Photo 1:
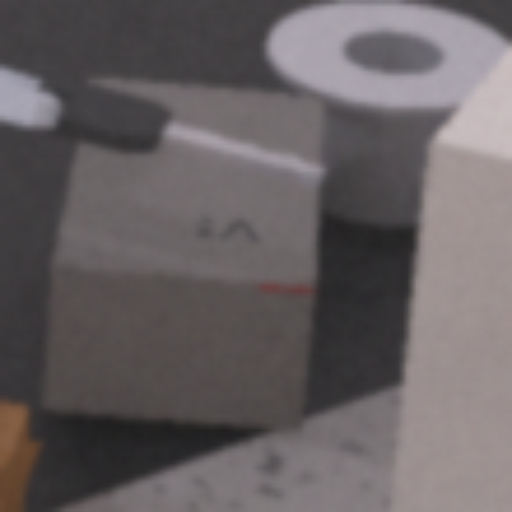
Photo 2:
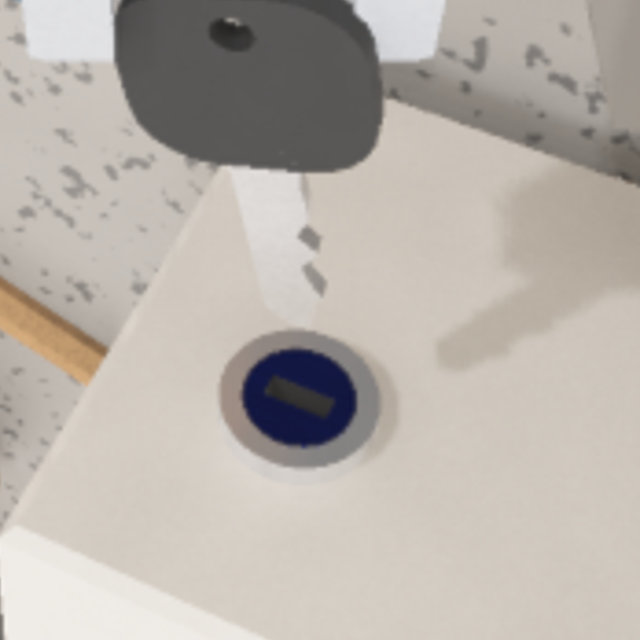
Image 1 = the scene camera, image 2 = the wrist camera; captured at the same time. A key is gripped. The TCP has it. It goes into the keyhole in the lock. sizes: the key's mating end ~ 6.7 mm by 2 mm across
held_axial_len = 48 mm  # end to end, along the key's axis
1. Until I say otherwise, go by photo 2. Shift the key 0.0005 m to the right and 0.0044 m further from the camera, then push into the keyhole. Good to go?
Not yet. Swing the key's tail end 11.1 deg to the right and 3.6 deg further from the camera, pivoting on its tip. Roll it 10.4 deg clockwise, as seen from its tail end. Then make that move, and slide it straight in.

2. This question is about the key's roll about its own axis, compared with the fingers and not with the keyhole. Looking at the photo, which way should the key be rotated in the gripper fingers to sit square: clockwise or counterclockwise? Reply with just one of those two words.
counterclockwise
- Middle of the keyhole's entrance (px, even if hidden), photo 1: (438, 232)
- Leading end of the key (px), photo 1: (322, 176)
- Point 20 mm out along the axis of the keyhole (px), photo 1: (320, 203)
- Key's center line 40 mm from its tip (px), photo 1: (82, 111)
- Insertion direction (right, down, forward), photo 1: [0.94, 0.20, -0.27]
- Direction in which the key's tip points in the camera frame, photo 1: [0.96, 0.25, -0.08]
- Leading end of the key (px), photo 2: (303, 318)
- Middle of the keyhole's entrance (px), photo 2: (299, 396)
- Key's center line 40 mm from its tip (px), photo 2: (242, 52)
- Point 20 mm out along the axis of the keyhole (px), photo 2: (313, 286)
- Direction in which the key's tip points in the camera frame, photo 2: [0.18, 0.69, 0.70]
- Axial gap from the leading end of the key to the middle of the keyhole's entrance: 0.0204 m
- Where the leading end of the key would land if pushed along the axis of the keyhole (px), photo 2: (290, 431)
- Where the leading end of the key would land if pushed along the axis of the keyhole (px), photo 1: (443, 206)
